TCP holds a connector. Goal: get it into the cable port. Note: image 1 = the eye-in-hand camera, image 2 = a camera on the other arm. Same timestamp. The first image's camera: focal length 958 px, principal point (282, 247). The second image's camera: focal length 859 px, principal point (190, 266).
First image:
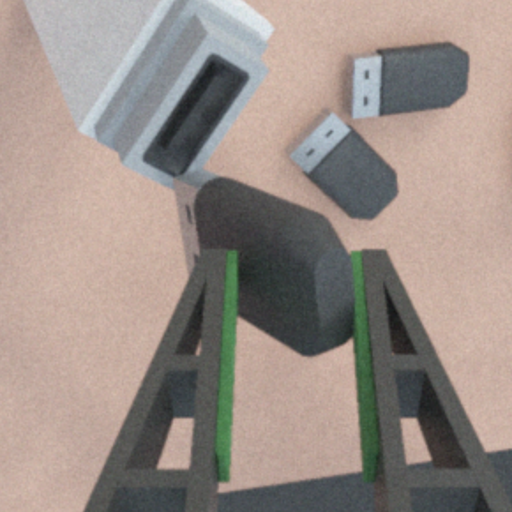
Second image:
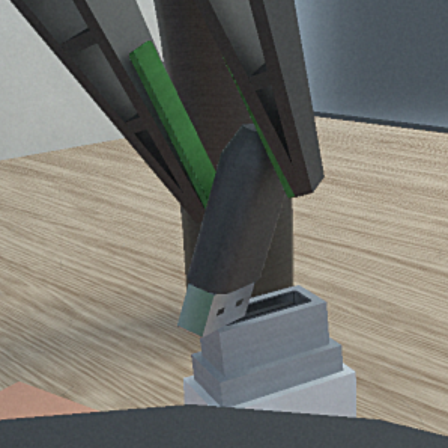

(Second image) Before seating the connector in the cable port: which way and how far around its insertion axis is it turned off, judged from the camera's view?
counterclockwise 38°
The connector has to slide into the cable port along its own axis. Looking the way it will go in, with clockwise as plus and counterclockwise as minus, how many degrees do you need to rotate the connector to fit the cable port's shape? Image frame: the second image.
+38°
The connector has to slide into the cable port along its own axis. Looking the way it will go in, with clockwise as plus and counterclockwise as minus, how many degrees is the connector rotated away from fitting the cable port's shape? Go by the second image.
-38°
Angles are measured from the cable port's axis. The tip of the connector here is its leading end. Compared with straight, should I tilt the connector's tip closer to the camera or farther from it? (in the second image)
Farther from the camera.
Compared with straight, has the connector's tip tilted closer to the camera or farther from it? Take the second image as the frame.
Closer to the camera.
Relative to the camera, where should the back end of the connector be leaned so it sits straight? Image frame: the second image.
Toward the camera
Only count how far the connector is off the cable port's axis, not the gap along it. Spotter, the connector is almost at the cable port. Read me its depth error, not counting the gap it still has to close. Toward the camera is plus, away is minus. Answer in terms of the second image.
+15.1 mm
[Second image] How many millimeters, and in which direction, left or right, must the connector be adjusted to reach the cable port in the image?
11.1 mm, right
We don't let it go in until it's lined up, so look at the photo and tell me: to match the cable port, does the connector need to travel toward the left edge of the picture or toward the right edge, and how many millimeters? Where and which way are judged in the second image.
Toward the right edge, 11.1 mm
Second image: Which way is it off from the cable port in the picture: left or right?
Left
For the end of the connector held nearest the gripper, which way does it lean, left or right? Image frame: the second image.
right
